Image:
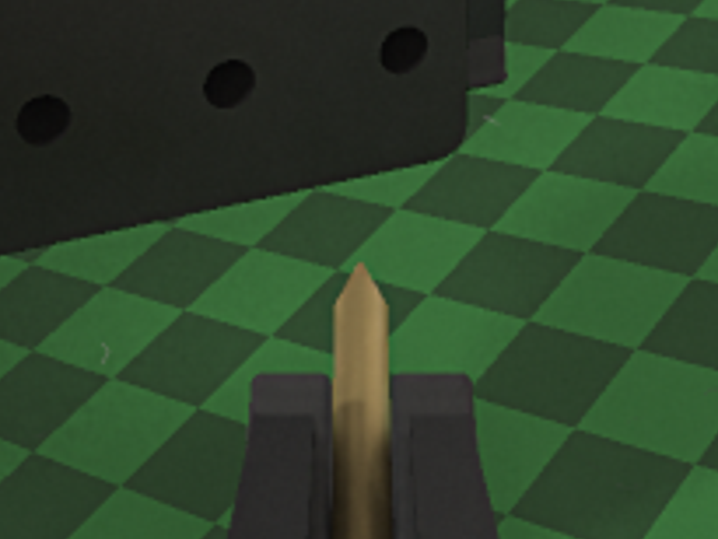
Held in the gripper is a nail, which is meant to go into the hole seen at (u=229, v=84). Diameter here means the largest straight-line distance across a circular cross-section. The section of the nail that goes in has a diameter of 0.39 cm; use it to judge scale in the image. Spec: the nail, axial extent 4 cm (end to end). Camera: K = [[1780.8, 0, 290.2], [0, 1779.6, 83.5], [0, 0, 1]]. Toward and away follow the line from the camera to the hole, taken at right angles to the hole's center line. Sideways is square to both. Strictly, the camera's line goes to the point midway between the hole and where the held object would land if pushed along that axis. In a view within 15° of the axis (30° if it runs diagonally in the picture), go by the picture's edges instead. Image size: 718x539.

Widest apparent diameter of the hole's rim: 55 px
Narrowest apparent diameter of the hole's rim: 46 px
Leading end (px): [360, 266]
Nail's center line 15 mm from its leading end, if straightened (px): [443, 374]

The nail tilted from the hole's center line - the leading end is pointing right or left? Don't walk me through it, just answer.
Right
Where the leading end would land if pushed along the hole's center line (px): [273, 152]

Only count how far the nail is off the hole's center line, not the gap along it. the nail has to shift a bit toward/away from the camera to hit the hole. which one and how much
toward, 8 mm

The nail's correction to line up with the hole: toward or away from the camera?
Toward
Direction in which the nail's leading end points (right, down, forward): [0.03, -0.47, 0.88]
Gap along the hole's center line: 19 mm
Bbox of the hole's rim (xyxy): [203, 59, 255, 109]
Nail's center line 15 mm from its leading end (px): [361, 387]
